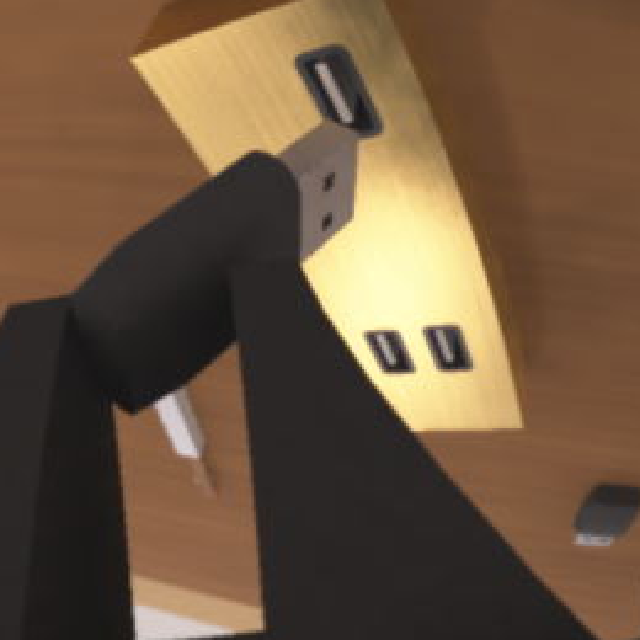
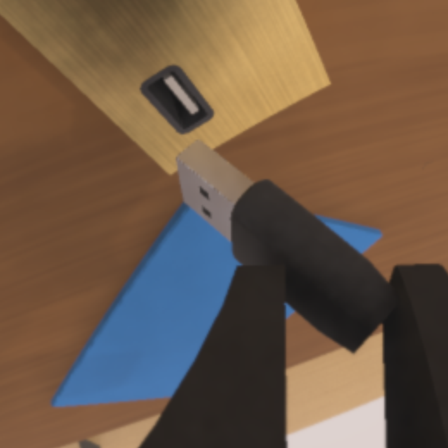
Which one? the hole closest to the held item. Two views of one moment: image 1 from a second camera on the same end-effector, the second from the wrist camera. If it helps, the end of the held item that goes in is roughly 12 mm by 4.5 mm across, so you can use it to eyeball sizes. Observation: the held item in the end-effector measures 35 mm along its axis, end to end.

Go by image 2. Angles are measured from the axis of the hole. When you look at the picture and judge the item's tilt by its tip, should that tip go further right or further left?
The tip should go further right.

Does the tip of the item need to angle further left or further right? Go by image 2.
Further right

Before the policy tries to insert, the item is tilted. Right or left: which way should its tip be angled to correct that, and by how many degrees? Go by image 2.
Right, 26 degrees

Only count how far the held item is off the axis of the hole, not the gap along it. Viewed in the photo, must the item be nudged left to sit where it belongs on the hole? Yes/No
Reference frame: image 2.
No

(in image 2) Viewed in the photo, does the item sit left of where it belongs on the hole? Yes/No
Yes

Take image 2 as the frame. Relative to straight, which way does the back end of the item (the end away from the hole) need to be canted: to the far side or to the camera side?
Camera side

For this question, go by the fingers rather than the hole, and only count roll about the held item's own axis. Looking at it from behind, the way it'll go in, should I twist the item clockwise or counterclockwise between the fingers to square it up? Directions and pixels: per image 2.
counterclockwise

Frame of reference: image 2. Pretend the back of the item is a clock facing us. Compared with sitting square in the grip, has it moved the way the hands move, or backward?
It has moved the way the hands move, 7°.

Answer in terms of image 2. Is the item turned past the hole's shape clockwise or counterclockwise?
clockwise

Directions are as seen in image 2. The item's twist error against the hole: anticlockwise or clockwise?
The twist error is clockwise.

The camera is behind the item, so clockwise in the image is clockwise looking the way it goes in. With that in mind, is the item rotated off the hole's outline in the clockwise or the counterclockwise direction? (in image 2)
It's rotated off in the clockwise direction.

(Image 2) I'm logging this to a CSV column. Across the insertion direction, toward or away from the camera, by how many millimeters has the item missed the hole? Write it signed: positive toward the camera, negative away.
-0.8
